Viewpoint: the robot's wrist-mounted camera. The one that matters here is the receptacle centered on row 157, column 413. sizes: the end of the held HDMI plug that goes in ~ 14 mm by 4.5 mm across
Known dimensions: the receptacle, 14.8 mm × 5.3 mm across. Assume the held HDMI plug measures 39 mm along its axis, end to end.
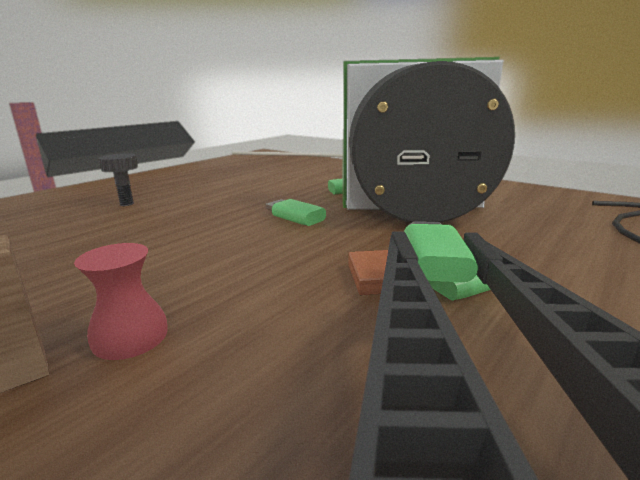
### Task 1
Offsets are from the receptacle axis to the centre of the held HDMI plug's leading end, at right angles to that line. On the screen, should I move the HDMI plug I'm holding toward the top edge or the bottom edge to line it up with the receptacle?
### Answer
top

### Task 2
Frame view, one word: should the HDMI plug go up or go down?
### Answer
up

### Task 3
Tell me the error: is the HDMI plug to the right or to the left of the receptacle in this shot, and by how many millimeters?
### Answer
To the left, 7.6 millimeters

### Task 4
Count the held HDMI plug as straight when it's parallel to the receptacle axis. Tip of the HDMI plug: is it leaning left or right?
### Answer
Right.

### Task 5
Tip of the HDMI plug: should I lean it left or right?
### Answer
Left.
